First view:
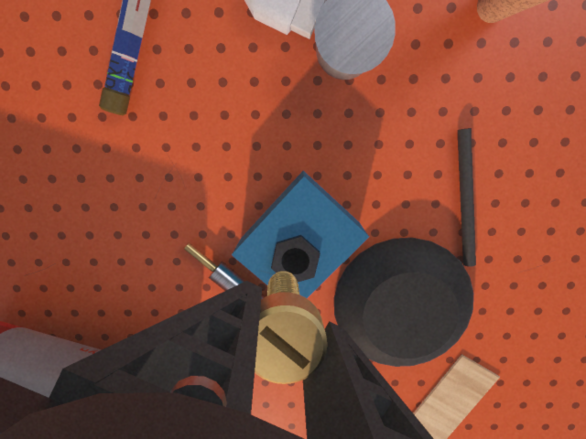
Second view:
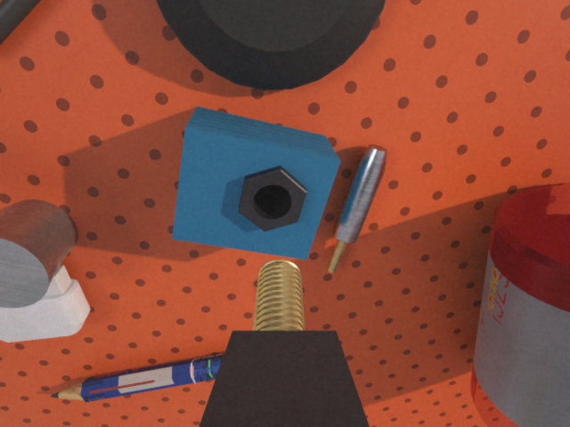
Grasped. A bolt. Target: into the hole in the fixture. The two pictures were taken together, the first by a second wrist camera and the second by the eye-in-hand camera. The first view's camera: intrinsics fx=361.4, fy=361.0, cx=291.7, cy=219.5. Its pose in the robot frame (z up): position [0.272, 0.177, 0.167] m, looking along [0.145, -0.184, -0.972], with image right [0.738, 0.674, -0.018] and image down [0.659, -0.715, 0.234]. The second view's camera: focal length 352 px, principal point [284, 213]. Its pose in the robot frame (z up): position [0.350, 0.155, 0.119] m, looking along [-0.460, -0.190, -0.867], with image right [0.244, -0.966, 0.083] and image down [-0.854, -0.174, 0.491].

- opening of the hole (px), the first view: [295, 261]
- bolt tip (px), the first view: [283, 284]
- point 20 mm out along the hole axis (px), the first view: [294, 280]
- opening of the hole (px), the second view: [272, 202]
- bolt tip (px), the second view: [279, 275]
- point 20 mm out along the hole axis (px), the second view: [276, 240]
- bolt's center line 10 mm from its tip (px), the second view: [279, 306]
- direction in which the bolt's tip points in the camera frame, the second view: [0.00, -0.48, 0.88]
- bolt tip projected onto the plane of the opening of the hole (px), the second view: [273, 215]
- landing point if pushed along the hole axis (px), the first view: [286, 256]
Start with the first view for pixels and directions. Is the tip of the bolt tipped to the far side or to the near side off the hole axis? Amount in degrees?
4° to the far side
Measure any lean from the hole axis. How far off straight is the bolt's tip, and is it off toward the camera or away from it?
4°, away from the camera
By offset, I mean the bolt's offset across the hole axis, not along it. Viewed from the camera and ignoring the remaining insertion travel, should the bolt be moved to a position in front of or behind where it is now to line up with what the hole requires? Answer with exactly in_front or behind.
behind
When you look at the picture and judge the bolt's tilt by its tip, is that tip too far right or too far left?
The tip is too far left.
